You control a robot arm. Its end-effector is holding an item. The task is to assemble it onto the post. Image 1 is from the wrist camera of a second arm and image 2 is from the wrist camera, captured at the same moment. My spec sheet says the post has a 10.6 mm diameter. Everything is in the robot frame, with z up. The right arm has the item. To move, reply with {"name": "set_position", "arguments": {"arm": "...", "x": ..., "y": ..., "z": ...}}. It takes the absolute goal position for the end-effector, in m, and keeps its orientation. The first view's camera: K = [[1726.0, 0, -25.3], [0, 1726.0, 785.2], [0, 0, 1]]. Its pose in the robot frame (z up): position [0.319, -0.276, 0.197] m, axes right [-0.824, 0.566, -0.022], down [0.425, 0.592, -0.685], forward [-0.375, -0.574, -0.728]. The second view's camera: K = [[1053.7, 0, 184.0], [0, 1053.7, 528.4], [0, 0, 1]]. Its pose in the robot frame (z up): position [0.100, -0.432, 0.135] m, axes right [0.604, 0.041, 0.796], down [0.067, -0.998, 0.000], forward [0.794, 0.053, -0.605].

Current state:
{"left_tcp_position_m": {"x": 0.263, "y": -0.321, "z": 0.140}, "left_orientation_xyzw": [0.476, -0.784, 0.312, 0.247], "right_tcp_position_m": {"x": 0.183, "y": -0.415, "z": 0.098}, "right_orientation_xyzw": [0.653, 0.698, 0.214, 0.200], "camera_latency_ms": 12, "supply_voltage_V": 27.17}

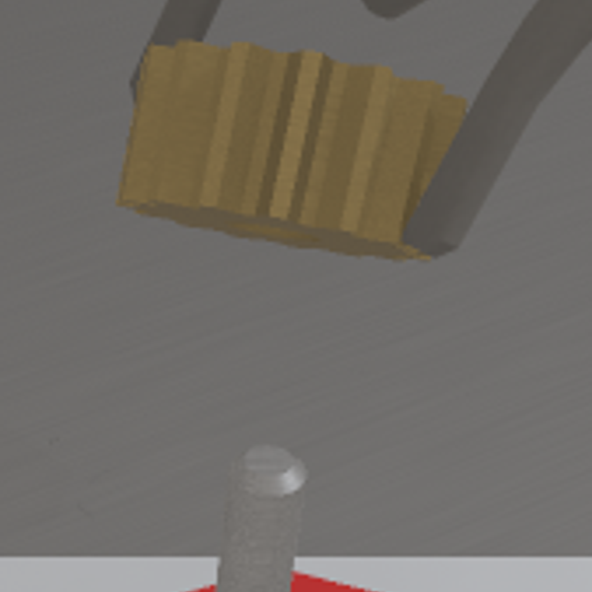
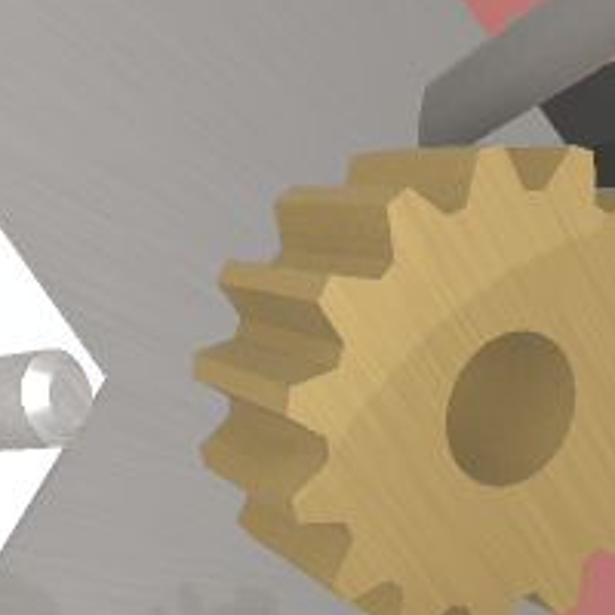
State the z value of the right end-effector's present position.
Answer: 0.098 m
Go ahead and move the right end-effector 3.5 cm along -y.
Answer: {"name": "set_position", "arguments": {"arm": "right", "x": 0.183, "y": -0.450, "z": 0.098}}
